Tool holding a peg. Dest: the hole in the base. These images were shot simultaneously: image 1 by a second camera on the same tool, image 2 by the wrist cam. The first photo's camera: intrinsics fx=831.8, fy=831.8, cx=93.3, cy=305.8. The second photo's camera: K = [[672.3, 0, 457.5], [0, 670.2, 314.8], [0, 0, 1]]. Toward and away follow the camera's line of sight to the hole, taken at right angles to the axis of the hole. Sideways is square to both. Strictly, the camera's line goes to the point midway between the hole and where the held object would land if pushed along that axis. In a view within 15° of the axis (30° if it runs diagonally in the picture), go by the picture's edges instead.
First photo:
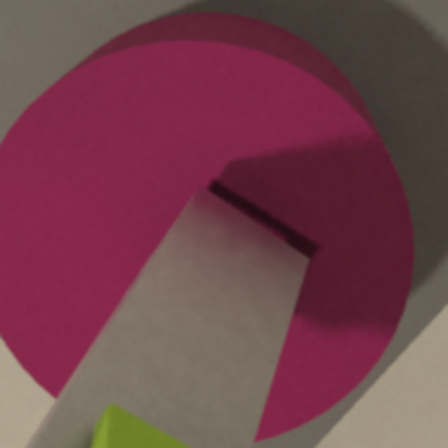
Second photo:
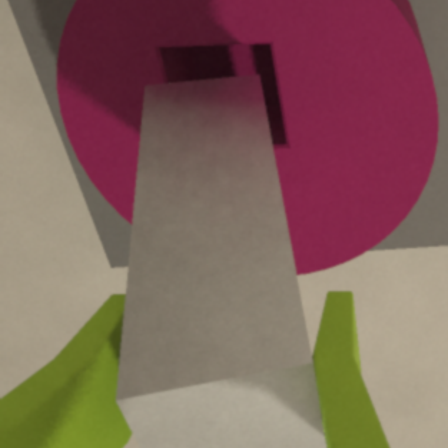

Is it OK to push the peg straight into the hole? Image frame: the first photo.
No. Tilt the peg's tail end 9° right and 6° closer to the camera, pivoting on its leading end. Shift the peg 2.7 mm right and 3.6 mm farther from the camera. Then slide it straight in.
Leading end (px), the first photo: [219, 267]
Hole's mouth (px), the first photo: [231, 263]
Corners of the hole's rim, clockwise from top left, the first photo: [214, 181], [319, 248], [247, 339], [147, 277]
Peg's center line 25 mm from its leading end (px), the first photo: [192, 321]
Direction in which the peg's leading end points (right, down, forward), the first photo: [0.34, -0.49, 0.80]
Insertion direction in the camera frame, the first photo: [0.19, -0.43, 0.89]
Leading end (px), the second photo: [215, 129]
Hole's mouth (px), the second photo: [226, 99]
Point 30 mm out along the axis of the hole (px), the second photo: [209, 142]
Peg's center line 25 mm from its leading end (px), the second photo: [218, 176]
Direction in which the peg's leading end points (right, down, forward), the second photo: [-0.28, -0.67, 0.69]
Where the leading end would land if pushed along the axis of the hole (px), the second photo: [221, 113]
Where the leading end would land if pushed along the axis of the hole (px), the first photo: [222, 248]
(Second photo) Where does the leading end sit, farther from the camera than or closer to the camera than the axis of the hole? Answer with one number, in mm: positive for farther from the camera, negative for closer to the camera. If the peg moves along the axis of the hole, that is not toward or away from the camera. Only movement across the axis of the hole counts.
4.5
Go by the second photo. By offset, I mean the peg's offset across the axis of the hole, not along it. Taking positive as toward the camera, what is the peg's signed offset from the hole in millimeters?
-4.5 mm
